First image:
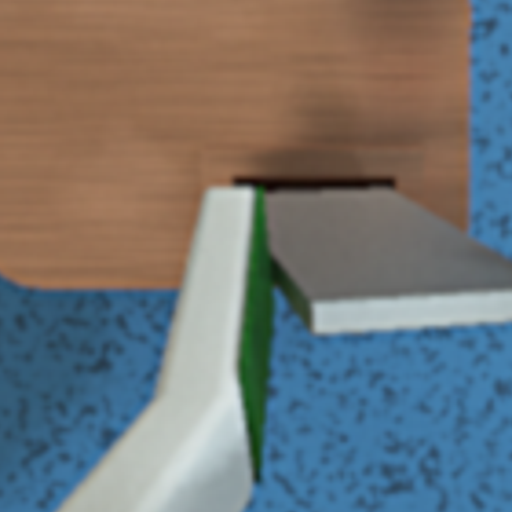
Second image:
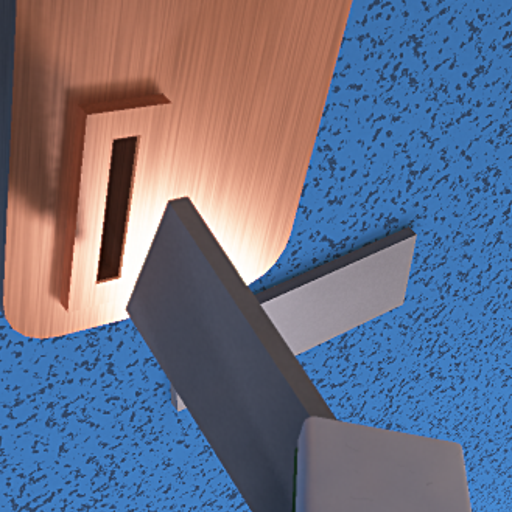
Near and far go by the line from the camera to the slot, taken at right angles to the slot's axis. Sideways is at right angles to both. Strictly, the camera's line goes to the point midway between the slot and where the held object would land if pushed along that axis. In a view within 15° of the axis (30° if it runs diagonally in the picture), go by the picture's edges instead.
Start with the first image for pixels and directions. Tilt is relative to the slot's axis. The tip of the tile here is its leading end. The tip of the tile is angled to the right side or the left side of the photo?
It is angled to the left side.
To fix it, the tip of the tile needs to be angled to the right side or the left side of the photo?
It needs to be angled to the right side.
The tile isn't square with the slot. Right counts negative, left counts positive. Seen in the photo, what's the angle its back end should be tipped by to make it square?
14°
